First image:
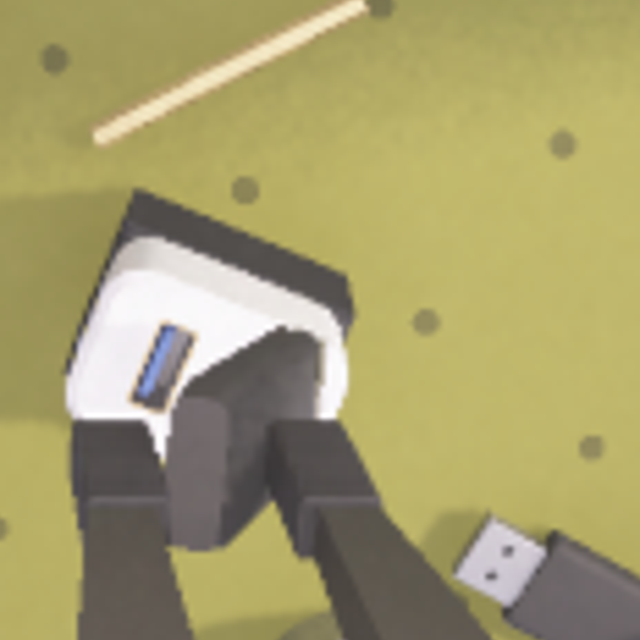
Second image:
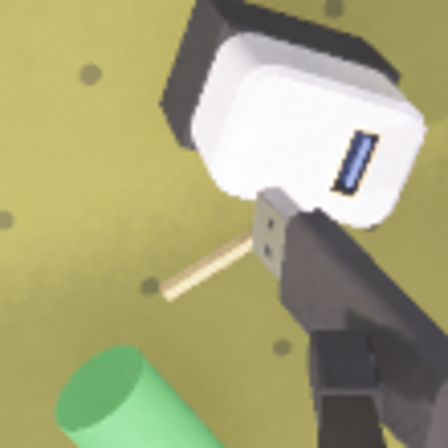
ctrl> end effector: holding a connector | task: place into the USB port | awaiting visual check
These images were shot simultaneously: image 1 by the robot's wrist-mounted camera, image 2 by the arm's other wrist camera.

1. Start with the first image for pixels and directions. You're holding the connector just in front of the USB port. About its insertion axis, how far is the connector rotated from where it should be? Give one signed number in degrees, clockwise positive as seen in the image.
-19°
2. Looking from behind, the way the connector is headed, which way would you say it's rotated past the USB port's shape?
Counterclockwise.
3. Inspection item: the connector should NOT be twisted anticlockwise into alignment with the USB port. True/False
True
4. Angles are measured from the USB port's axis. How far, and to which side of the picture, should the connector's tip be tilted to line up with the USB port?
14° to the left
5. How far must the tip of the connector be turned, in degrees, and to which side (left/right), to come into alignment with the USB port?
14 degrees, left
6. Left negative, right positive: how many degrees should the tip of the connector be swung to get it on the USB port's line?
-14°
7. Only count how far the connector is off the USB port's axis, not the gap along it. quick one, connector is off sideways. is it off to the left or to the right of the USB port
to the right
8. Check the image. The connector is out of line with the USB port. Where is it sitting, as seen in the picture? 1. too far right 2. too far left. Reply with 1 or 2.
1
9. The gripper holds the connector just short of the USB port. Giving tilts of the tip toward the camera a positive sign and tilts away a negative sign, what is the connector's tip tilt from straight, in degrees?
-8°
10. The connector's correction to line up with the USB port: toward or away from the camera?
Away
